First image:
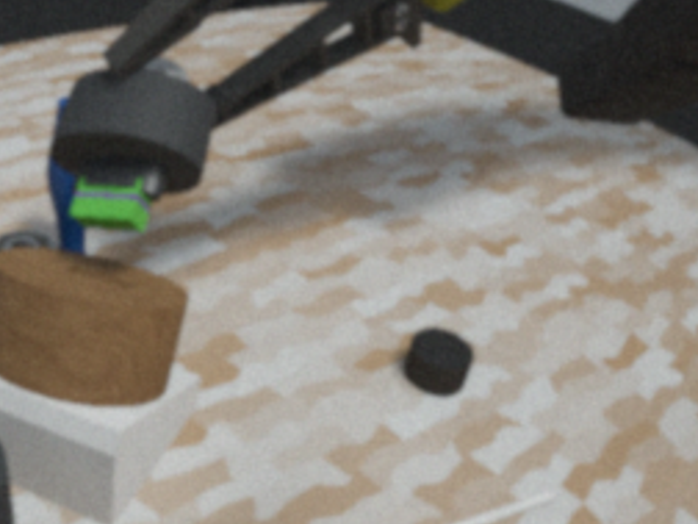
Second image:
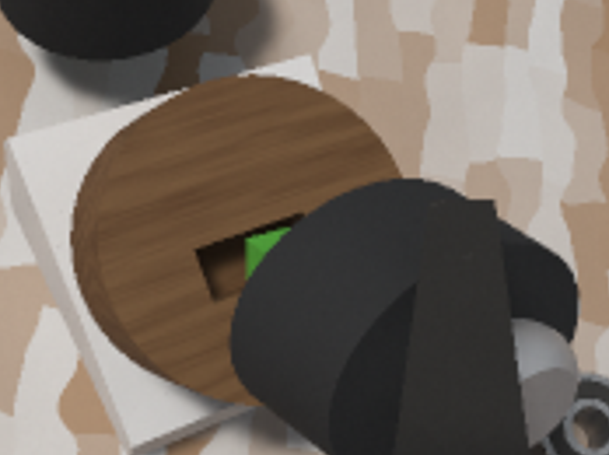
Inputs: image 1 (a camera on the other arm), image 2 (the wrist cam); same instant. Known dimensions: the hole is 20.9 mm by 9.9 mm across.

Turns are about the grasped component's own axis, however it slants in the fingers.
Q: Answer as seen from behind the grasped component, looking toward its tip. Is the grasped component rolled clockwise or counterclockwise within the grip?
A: Clockwise

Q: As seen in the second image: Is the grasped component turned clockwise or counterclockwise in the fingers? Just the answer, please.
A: Clockwise

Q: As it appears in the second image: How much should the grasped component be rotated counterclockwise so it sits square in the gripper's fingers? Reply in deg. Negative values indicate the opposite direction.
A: 8

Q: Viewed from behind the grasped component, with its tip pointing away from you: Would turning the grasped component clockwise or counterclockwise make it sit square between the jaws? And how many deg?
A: Counterclockwise, 8°
